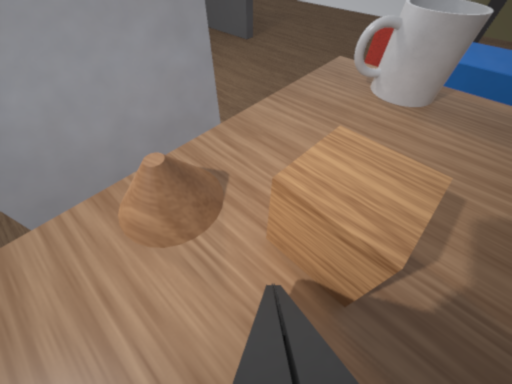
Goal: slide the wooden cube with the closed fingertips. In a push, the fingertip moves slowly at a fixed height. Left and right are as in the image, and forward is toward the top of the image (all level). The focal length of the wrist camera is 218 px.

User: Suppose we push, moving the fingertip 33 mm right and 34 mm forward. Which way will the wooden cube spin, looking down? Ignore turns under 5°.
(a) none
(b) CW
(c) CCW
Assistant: a

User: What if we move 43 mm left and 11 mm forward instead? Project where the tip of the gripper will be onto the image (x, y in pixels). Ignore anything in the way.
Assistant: (192, 276)
